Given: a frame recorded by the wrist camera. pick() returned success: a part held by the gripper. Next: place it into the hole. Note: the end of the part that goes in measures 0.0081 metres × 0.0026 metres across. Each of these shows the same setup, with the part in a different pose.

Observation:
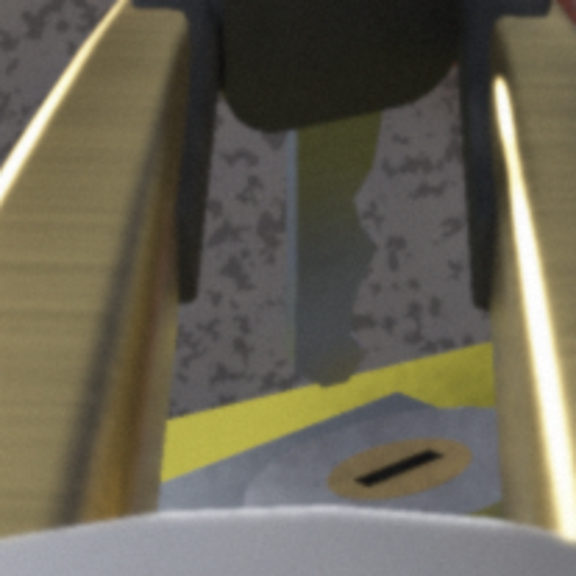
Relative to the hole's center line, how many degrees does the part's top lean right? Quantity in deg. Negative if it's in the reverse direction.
10
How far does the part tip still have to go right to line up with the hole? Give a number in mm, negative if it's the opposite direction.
4.5
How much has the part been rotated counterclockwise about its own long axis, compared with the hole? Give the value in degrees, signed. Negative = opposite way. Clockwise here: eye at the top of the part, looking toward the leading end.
-10
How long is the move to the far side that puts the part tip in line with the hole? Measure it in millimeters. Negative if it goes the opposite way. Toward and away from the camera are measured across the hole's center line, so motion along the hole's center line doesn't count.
1.4
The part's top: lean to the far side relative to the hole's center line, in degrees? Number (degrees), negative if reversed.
-26

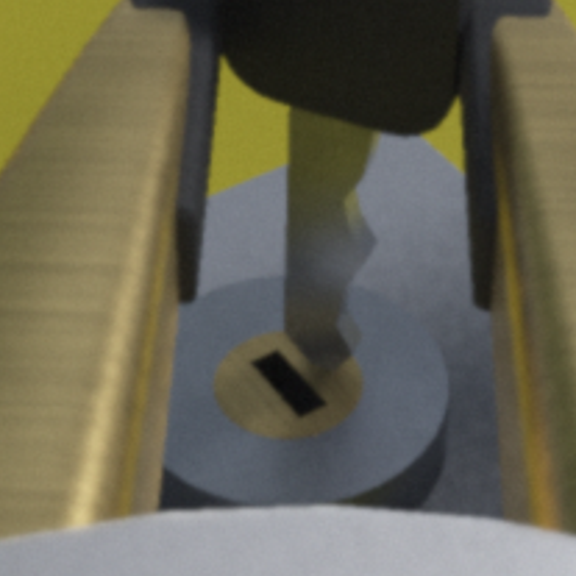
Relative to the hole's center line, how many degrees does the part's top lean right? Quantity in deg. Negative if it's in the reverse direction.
2
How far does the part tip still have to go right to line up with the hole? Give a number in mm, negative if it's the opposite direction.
-3.7
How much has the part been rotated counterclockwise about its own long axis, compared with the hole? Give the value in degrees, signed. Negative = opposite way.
35
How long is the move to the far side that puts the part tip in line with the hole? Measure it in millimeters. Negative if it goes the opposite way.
-2.2
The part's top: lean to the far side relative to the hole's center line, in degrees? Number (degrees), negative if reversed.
-3

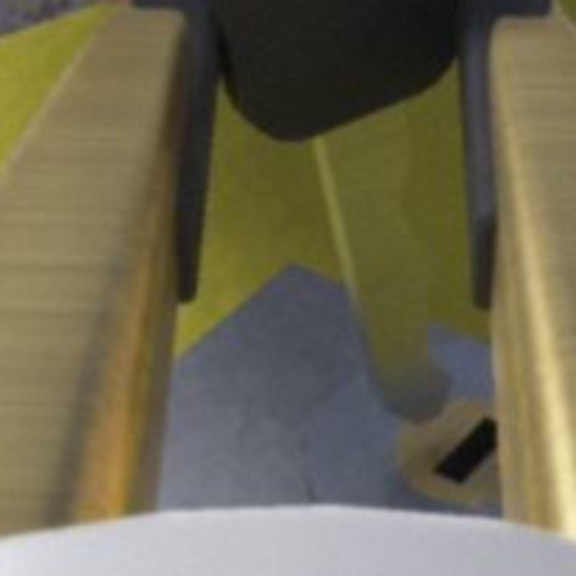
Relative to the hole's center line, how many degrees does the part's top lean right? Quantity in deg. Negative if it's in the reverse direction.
-8
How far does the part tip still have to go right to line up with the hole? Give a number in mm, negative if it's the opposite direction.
4.3
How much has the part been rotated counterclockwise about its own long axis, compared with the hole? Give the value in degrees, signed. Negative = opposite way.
-25
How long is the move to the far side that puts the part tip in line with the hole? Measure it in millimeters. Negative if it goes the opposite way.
-2.2
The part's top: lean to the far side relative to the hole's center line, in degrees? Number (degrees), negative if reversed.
6

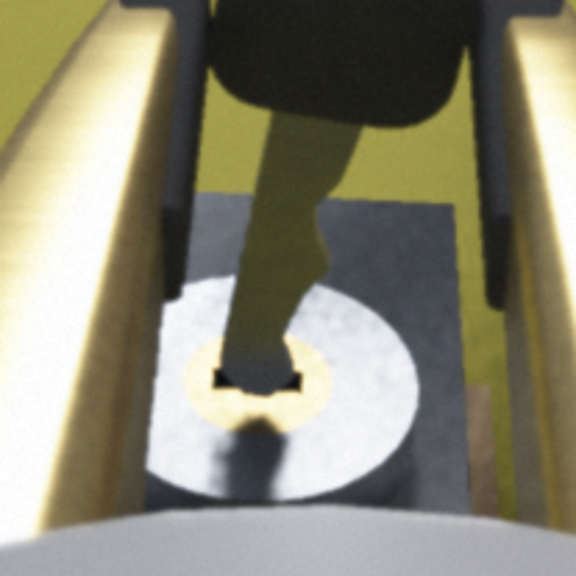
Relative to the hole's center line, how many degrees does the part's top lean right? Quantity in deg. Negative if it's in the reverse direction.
8
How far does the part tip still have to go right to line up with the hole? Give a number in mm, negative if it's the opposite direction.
0.1
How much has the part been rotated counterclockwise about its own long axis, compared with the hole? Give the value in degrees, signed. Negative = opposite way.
0
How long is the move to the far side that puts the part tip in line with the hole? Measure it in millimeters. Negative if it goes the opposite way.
3.3
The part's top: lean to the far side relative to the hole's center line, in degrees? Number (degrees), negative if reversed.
3

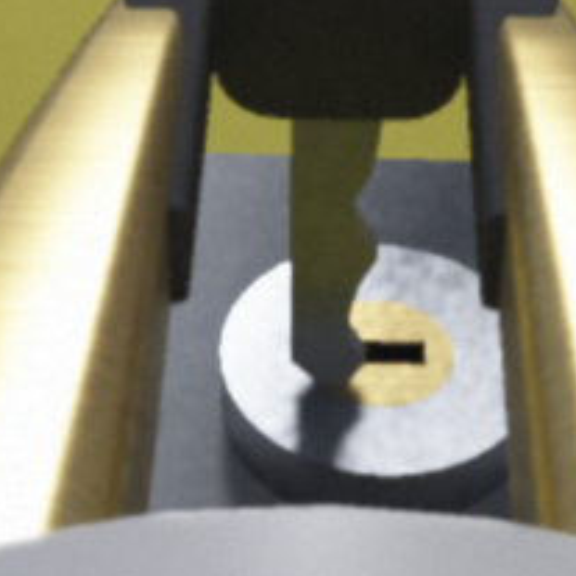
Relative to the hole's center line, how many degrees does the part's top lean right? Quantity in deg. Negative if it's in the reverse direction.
-2
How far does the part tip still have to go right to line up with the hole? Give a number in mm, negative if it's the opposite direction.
4.3
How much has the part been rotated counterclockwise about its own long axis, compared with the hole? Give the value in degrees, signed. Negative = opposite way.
-1
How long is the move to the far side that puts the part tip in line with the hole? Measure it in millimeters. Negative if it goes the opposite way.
3.7
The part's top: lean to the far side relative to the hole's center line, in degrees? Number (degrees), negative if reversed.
2

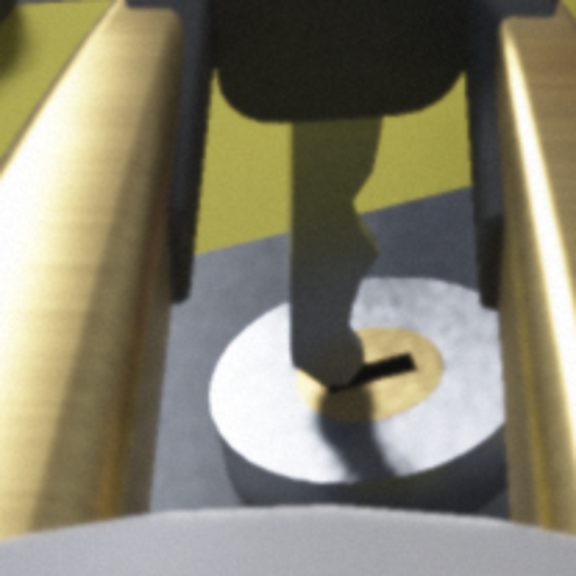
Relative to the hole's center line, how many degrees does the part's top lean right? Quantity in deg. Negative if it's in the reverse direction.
9
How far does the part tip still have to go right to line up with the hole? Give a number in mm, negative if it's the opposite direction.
3.5
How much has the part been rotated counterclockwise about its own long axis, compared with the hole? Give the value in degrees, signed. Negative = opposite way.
-5
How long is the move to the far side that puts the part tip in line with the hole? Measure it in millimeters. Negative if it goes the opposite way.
0.1
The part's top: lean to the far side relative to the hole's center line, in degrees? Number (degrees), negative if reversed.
-7

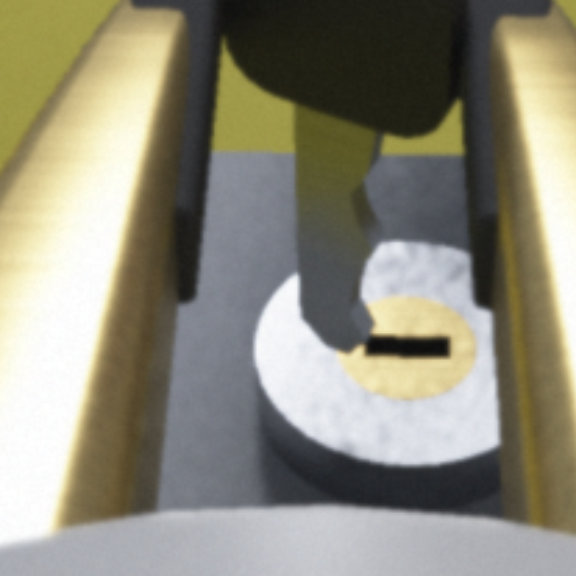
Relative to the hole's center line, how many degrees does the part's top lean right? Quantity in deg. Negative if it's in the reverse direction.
0
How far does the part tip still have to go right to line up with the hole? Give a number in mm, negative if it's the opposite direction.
6.2
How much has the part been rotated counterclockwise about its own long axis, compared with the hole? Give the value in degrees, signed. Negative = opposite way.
-25
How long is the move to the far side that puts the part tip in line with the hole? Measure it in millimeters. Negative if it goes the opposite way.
6.1
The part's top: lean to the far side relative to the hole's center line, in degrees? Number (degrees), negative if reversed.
-3

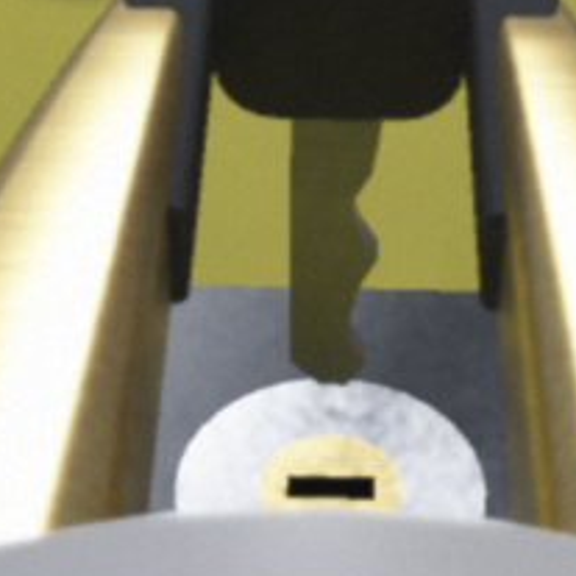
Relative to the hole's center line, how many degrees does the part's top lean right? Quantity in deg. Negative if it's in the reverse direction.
0
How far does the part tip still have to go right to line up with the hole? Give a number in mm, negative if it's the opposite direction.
0.0
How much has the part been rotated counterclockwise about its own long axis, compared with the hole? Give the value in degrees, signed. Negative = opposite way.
0
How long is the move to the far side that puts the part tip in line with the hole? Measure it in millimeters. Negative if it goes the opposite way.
0.0
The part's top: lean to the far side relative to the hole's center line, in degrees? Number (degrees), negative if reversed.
0
